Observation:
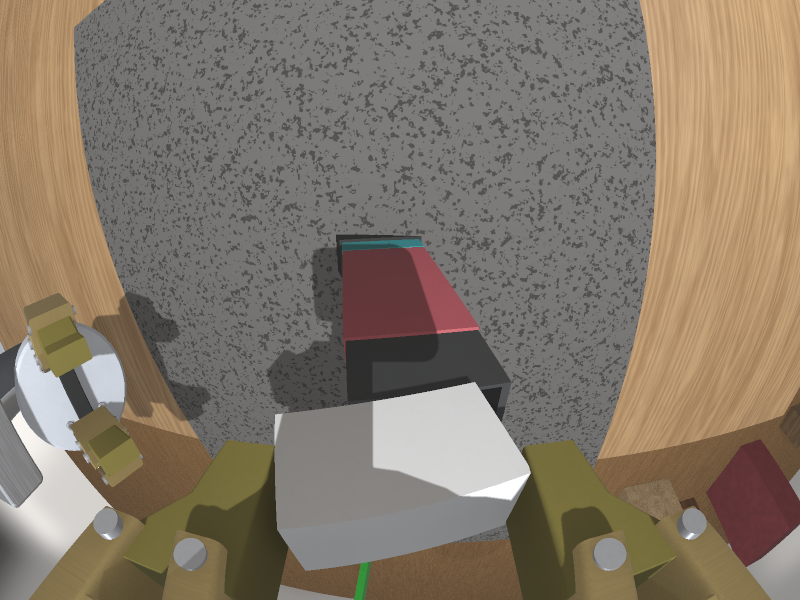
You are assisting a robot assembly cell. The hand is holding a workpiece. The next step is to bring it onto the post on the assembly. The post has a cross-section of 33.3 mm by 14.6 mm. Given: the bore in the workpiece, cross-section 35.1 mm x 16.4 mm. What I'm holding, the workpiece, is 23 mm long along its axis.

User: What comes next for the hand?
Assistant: Tilt the workpiece's back end 6° left and 3° to the near side, pivoting on its leading end. Shift the workpiece 11 mm right and 2 mm to the far side. Then push it straight on.

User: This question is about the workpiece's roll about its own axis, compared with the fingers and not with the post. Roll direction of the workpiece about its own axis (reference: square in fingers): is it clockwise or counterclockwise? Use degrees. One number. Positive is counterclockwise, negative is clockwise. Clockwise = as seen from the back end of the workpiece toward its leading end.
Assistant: 0

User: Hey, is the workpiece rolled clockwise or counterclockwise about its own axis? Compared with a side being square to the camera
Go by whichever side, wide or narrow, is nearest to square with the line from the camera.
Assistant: clockwise

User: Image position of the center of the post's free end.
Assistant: (431, 418)

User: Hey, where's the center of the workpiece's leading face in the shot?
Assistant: (380, 432)

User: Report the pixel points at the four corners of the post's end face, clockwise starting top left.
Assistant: (347, 401), (511, 382), (499, 429), (354, 449)

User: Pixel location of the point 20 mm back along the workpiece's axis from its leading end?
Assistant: (407, 520)

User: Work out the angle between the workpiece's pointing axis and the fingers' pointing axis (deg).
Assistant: 15°

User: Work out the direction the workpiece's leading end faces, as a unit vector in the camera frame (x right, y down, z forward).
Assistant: [-0.25, -0.46, 0.85]

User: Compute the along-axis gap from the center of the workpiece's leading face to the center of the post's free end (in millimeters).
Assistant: 2 mm

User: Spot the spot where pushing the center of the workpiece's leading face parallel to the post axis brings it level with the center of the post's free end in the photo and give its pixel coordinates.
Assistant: (378, 423)

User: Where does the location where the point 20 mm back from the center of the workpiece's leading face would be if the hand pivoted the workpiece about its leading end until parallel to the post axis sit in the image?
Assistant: (394, 520)

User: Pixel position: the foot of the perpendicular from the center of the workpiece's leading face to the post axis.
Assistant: (434, 427)
